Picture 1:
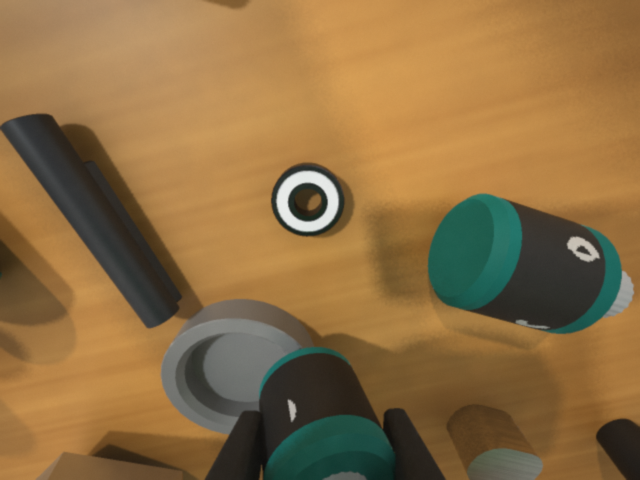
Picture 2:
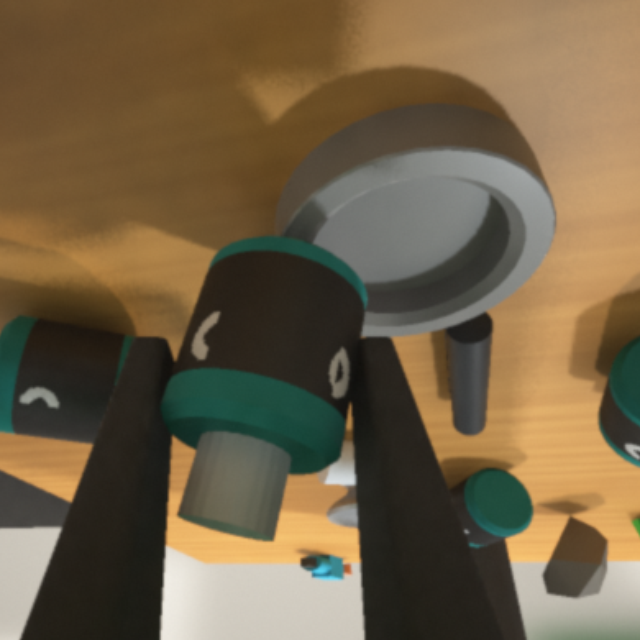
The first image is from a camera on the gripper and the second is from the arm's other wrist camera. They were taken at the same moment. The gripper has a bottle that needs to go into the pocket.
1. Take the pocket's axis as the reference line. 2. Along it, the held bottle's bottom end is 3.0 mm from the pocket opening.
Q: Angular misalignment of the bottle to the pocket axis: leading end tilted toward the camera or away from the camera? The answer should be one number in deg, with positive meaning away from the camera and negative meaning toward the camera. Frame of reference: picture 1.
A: 7
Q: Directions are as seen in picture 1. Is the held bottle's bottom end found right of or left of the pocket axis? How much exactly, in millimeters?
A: right, 21 mm
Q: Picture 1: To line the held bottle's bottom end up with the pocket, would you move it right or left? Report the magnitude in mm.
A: left, 21 mm
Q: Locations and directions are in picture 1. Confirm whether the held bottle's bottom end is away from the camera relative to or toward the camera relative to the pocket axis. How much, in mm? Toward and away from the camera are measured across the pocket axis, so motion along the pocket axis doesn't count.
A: toward, 6 mm
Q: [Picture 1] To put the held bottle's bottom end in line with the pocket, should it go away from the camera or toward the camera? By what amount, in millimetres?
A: away, 6 mm
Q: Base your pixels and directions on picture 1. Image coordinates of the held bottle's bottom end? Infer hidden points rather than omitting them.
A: (307, 384)
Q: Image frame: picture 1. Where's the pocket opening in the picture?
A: (239, 383)
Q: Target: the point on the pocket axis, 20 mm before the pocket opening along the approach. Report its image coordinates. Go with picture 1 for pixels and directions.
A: (221, 448)
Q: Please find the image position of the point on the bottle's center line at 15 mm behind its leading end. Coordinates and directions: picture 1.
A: (318, 427)
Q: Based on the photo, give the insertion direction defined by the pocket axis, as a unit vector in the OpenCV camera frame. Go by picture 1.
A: [-0.03, -0.36, 0.93]
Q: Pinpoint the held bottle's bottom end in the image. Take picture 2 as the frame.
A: (288, 283)
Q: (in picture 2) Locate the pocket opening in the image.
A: (406, 265)
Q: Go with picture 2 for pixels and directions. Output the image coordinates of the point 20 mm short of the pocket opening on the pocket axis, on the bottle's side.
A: (422, 360)
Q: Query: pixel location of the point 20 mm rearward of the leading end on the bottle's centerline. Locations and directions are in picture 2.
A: (263, 381)
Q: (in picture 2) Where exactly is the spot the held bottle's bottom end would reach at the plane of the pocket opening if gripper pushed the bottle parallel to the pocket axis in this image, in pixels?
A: (288, 270)
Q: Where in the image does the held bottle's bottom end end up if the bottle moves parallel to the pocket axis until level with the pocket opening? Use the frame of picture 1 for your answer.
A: (307, 376)
